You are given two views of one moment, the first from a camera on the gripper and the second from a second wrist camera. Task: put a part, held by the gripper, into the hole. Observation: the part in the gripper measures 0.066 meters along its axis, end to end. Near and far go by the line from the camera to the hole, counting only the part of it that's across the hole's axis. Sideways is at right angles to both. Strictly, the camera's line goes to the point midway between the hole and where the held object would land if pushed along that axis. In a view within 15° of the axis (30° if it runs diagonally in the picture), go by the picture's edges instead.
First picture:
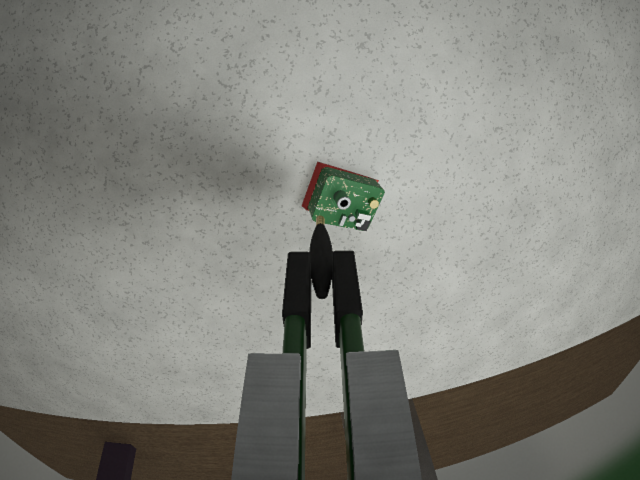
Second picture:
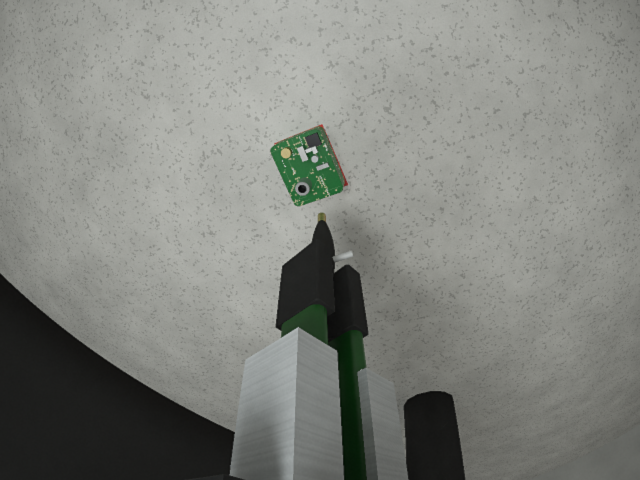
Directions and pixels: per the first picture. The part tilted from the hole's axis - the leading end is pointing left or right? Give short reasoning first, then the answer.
Leading end at [320, 218]
50 mm back along its center line: [321, 271]
If it were straight, that would be at [341, 269]
The difference has a component of 19.1 px left
At about 1.98 px/mm, that's 19.1 / 1.98 = 9.6 mm
Its back end leans asin(9.6 / 50) = 11° that way, so its leading end points right
So: Right
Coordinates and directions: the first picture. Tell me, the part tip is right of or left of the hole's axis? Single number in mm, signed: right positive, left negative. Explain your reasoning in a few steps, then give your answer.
Leading end at [320, 218], hole at [344, 203]
Gap along the axis ≈ 12.3 mm
Pushed straight in, it lands at [316, 209]
Its miss has a component of 27.7 px left
Scale that way ≈ 1.52 px/mm
Offset = 27.7 / 1.52 = 18.2 mm
So: -18.2
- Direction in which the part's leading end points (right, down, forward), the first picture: [-0.01, -0.58, 0.81]
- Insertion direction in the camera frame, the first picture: [-0.22, -0.56, 0.80]
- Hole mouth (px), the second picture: [302, 189]
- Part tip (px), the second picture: [321, 215]
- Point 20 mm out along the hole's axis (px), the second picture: [295, 199]
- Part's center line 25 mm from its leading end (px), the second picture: [322, 239]
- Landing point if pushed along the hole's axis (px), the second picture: [324, 208]
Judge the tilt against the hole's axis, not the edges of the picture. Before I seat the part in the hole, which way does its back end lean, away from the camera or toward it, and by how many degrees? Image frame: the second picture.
Away from the camera, by 5 degrees.
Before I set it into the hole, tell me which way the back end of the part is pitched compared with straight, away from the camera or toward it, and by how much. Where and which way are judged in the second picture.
Away from the camera by 5°
